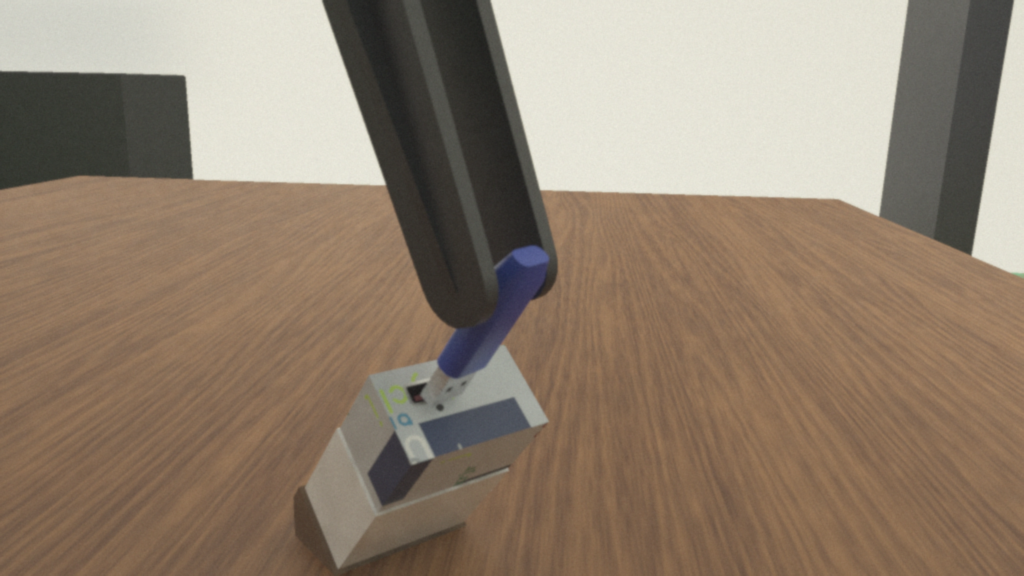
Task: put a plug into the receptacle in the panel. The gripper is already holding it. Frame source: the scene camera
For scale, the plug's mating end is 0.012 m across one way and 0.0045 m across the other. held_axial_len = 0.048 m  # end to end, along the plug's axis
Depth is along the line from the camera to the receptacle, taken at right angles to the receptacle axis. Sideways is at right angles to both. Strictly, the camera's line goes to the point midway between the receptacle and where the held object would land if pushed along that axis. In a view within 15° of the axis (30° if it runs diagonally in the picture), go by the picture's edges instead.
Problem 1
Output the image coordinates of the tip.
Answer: [441, 394]
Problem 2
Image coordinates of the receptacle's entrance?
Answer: [430, 390]
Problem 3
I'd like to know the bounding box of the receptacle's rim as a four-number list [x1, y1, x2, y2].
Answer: [405, 376, 455, 404]
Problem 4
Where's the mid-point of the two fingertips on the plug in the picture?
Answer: [501, 311]
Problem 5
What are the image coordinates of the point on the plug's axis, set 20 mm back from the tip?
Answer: [475, 341]
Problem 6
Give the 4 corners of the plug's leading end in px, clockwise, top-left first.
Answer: [419, 394], [452, 381], [462, 394], [430, 408]
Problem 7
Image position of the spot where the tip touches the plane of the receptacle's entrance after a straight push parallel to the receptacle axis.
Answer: [440, 396]
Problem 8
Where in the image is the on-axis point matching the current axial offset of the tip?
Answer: [432, 388]
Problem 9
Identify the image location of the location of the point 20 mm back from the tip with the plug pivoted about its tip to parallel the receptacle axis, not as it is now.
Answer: [471, 349]
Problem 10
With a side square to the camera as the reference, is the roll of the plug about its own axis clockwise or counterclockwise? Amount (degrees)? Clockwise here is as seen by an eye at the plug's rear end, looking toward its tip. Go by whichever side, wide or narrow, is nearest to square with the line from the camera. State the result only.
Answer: 25° clockwise
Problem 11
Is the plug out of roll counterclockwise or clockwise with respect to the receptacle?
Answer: Counterclockwise
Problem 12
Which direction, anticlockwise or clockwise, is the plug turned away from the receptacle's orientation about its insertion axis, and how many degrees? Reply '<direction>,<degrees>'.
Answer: anticlockwise,11
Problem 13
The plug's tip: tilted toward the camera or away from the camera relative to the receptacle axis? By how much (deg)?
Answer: 9° toward
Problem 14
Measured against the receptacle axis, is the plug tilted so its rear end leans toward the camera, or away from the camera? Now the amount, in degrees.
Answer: 9° away
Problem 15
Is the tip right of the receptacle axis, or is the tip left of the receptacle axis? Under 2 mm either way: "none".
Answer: Right
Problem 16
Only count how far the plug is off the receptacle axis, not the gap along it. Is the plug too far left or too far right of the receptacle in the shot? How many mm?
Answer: Right, 3 mm
